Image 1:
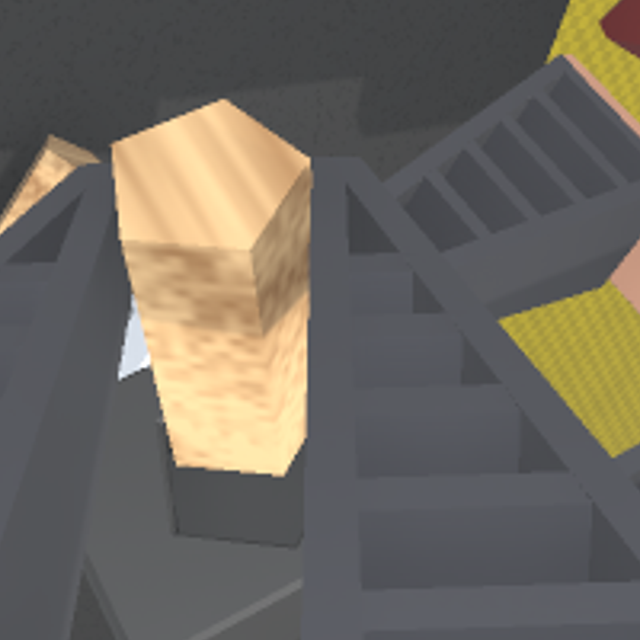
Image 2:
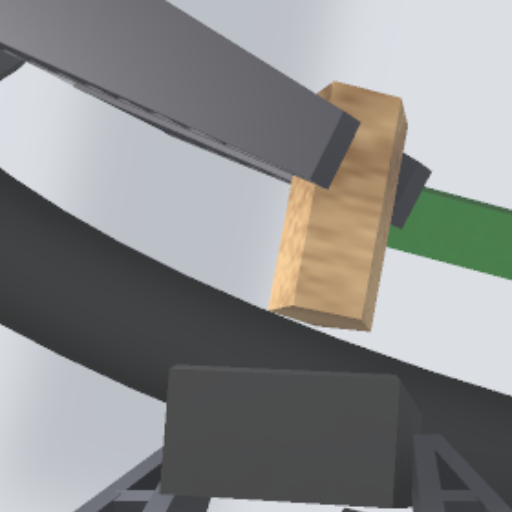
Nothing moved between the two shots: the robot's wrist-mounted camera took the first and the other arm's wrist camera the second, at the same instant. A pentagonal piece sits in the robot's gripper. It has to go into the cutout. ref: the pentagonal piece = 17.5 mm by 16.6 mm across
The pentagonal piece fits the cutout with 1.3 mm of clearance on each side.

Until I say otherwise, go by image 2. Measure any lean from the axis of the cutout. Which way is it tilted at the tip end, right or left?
left

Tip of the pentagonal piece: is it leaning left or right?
Left.

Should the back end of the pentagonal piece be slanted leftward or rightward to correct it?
It should be slanted leftward.

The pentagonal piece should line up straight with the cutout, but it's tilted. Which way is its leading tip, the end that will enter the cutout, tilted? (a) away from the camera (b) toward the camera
a

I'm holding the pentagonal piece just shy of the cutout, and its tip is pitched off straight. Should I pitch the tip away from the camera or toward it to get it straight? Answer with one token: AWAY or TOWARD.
TOWARD
